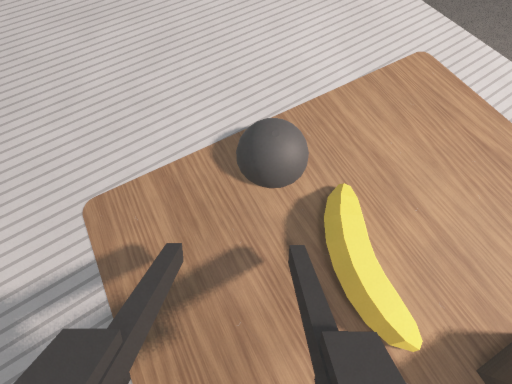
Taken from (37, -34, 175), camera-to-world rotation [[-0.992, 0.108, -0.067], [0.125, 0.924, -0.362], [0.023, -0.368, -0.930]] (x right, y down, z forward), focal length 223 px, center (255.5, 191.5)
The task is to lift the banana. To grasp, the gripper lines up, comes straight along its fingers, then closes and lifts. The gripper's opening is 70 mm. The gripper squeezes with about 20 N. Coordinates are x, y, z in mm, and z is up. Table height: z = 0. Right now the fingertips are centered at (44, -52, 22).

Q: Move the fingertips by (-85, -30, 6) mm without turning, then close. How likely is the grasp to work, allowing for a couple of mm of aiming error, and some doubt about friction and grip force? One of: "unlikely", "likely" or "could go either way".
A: could go either way

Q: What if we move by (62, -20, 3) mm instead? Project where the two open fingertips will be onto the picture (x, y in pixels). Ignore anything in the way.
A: (87, 231) and (193, 233)

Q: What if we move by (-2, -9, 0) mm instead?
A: (186, 238) and (289, 239)

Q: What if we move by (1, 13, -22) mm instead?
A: (189, 274) and (285, 275)

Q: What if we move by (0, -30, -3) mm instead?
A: (183, 210) and (280, 212)
